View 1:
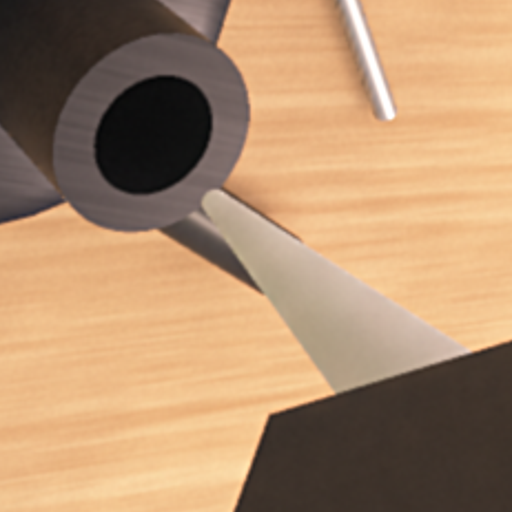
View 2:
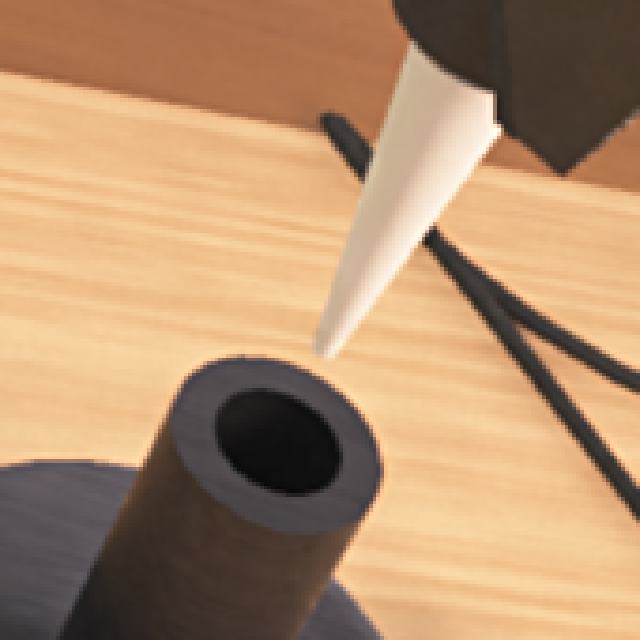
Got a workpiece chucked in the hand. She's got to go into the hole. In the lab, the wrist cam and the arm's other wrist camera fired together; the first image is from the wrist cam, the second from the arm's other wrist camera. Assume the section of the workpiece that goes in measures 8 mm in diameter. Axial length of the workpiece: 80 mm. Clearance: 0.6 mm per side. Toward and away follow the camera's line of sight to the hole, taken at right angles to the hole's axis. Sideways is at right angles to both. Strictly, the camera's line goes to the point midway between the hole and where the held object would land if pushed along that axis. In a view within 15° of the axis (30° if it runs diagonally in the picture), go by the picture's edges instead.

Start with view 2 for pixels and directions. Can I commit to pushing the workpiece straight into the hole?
Yes. It's lined up and straight, so push it straight in.
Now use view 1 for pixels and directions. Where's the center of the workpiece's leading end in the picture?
(213, 200)
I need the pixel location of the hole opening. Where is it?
(154, 136)
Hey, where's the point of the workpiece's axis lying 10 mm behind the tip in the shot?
(291, 275)
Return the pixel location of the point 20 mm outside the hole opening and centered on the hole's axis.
(302, 276)
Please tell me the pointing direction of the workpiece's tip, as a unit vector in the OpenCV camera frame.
[-0.45, -0.47, 0.76]
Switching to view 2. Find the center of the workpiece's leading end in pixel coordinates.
(323, 349)
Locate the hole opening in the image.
(278, 441)
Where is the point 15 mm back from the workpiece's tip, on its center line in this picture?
(407, 185)
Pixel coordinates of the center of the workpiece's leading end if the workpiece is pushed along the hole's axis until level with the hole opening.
(273, 443)
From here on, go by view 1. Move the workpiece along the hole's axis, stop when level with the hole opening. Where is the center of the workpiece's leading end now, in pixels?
(149, 139)
